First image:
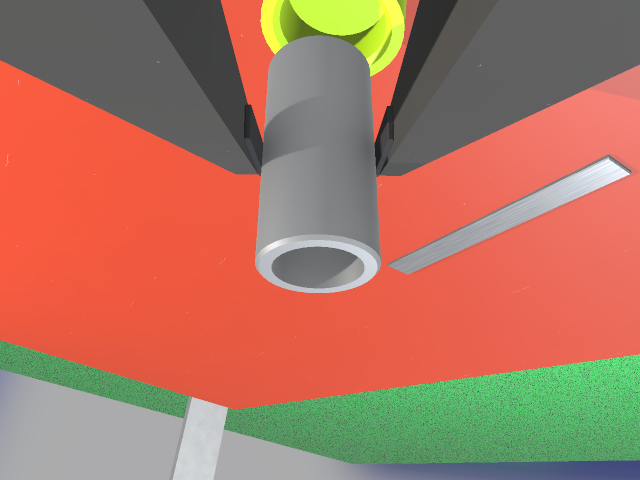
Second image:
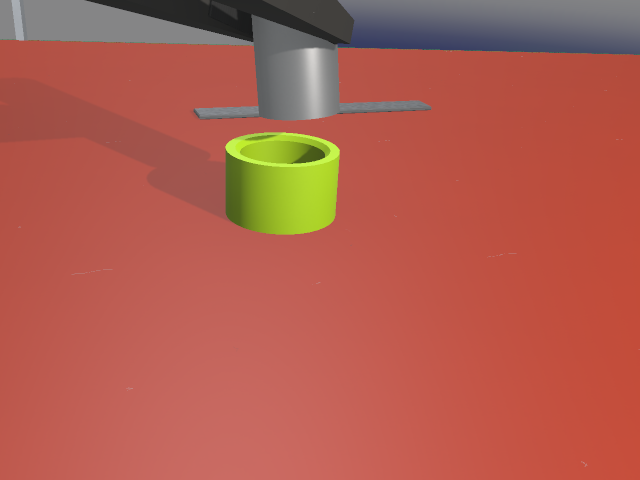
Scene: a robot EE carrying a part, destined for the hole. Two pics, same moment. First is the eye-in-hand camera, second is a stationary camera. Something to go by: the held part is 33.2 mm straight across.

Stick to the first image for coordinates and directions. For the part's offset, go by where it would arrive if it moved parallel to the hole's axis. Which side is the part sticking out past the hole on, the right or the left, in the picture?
left

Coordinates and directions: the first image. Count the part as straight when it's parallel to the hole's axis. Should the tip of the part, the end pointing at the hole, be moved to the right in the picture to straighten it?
Yes

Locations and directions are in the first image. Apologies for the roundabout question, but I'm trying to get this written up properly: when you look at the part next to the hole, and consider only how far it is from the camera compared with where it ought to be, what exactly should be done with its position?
Move it closer to the camera

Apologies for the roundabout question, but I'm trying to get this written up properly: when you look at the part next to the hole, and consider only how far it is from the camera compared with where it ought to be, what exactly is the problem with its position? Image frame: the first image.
It's too far from the camera
